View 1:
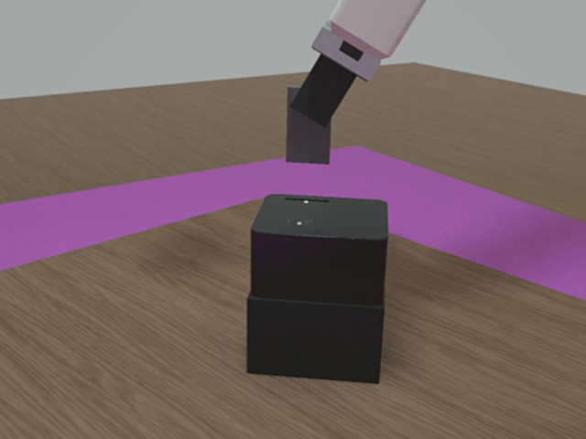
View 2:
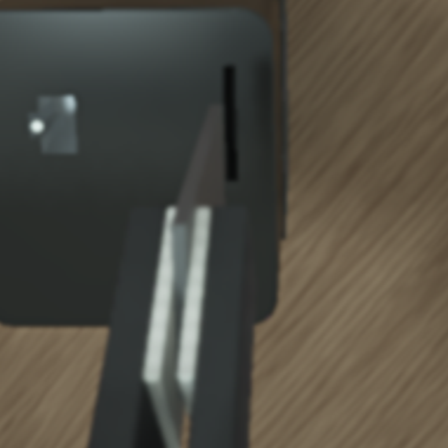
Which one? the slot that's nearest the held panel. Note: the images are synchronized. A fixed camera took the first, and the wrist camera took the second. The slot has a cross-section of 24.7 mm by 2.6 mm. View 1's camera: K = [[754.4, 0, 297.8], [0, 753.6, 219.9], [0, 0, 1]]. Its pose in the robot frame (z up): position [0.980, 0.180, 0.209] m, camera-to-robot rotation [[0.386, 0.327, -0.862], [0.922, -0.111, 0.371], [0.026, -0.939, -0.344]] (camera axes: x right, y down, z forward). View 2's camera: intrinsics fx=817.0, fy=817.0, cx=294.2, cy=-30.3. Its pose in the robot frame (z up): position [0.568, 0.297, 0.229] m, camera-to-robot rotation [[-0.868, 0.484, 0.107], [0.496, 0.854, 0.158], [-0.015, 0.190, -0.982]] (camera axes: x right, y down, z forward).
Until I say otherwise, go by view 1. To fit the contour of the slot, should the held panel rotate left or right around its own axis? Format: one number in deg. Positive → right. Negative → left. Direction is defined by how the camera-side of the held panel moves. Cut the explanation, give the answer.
0
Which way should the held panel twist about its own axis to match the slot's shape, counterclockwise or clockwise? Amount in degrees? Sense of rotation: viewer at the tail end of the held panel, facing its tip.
0°
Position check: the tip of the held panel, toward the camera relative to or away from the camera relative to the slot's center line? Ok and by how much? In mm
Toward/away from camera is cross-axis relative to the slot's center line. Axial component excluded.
toward, 0.1 mm
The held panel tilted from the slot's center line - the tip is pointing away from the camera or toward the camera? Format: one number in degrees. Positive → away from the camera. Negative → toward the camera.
0
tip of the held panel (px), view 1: (307, 163)
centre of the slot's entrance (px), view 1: (306, 200)
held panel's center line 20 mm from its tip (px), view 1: (308, 127)
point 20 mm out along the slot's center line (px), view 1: (307, 165)
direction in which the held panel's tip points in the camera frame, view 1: [-0.03, 0.94, 0.34]
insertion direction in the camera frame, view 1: [-0.03, 0.94, 0.34]
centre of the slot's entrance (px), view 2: (230, 124)
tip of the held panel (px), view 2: (218, 170)
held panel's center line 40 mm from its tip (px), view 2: (184, 306)
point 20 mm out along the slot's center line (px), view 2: (220, 166)
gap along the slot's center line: 21.7 mm
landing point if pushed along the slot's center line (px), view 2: (229, 123)
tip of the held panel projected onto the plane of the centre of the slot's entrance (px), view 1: (306, 200)
